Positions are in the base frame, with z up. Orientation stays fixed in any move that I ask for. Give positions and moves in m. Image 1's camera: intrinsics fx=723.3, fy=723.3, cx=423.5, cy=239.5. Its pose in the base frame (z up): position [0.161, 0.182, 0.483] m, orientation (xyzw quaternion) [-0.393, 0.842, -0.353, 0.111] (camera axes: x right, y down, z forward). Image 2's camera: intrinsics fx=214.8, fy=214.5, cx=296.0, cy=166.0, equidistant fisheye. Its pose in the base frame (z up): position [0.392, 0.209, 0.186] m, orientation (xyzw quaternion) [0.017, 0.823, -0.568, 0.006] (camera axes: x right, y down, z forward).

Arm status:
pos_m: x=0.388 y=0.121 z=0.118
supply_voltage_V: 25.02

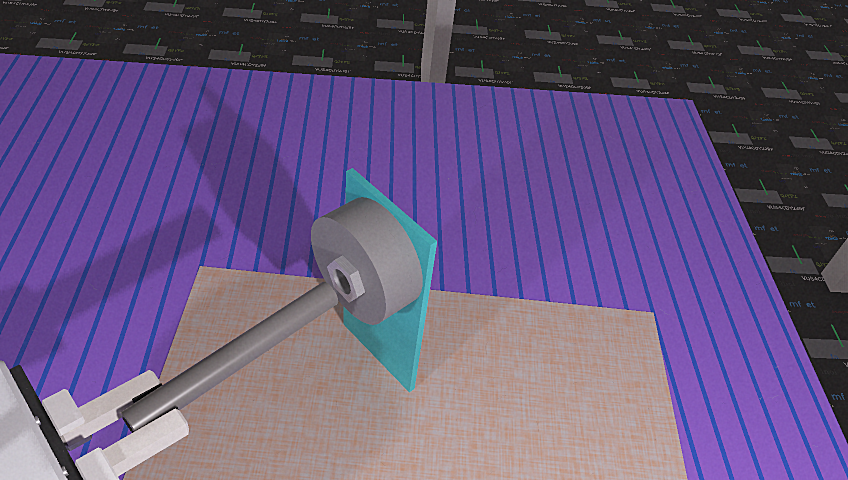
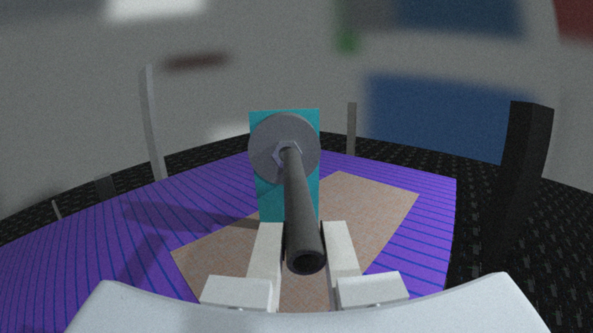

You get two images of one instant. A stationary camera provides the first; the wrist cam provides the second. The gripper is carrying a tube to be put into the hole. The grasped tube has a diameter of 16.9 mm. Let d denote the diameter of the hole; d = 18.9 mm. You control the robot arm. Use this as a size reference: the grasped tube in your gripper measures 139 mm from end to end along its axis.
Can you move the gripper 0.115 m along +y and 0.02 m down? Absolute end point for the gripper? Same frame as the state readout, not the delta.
x=0.388 y=0.236 z=0.098
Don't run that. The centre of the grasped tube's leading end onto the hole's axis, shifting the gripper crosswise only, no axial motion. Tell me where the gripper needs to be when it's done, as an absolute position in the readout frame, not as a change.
x=0.393 y=0.121 z=0.115
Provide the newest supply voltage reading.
25.02 V
